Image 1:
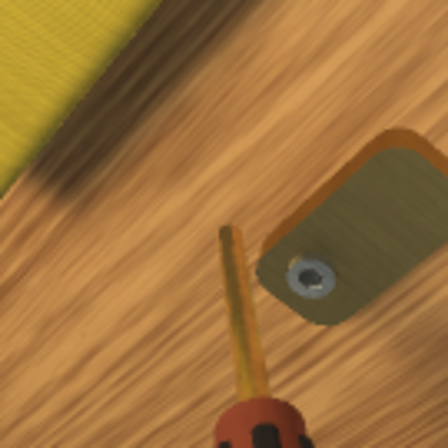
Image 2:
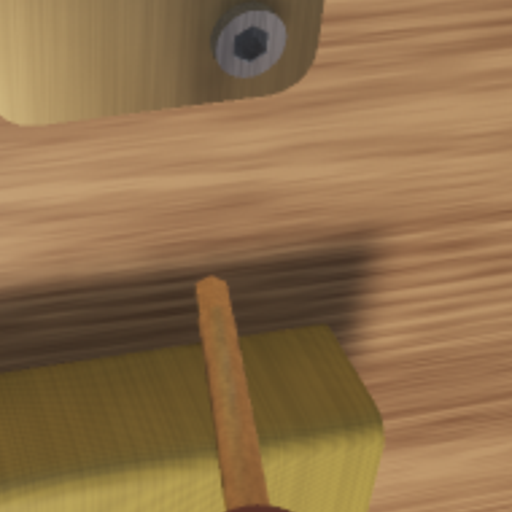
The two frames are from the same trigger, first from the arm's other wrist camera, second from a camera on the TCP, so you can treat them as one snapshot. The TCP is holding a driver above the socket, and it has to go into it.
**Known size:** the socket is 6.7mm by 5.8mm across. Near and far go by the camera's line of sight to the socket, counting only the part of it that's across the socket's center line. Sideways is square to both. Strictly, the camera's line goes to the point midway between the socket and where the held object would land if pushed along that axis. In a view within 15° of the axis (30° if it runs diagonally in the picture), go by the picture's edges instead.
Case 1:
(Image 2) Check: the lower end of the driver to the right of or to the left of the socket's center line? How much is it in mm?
Left, 26 mm

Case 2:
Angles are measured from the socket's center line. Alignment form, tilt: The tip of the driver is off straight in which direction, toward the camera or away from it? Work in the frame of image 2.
The tip is off straight by 14.4° away from the camera.

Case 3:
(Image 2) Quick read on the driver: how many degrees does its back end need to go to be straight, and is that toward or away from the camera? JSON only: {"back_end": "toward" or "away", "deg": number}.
{"back_end": "away", "deg": 14.4}

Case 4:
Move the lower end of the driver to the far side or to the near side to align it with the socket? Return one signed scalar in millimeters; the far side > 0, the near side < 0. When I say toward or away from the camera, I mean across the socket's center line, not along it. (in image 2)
-21

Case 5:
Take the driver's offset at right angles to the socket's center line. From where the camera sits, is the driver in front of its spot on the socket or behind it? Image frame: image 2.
behind

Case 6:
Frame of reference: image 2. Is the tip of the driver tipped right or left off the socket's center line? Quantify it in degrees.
Right, 7.6°

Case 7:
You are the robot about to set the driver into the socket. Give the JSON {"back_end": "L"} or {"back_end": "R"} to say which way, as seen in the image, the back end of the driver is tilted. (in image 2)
{"back_end": "L"}

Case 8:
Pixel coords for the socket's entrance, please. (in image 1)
(310, 279)

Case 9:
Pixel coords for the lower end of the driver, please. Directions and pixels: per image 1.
(228, 234)

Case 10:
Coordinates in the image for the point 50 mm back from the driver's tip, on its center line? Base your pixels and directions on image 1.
(252, 382)

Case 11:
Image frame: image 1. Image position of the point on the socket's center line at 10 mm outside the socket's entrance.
(306, 304)

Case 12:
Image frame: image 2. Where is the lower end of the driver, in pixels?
(210, 289)

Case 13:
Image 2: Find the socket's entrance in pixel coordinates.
(251, 44)

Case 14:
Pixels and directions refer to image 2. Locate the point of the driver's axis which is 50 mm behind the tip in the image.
(243, 485)

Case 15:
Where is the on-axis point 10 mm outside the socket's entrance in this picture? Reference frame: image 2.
(272, 73)

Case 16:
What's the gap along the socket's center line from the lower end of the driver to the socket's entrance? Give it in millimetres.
24 mm

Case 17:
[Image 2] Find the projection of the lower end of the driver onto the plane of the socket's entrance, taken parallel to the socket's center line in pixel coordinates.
(169, 208)

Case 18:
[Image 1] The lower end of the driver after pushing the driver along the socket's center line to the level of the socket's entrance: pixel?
(246, 175)

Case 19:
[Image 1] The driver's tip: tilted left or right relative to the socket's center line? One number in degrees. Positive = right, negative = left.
-14.2

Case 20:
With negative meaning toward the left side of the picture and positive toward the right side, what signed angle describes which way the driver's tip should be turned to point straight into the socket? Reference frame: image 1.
+14.2°
